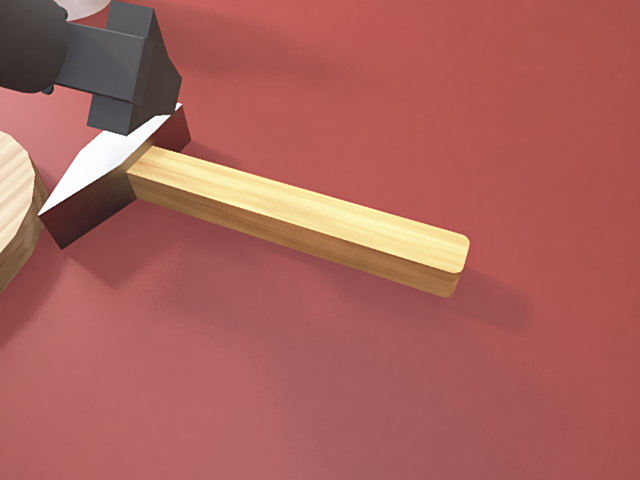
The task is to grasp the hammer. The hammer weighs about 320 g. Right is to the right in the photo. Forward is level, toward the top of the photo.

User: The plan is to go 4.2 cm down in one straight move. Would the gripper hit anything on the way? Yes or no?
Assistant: Yes
